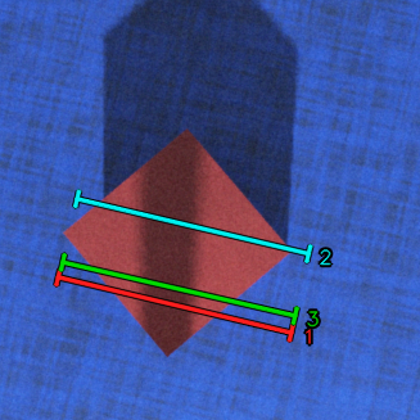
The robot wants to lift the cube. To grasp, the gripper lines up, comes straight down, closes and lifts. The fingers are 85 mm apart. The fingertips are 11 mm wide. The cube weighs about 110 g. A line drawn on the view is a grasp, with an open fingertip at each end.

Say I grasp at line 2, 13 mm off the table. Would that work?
Yes.
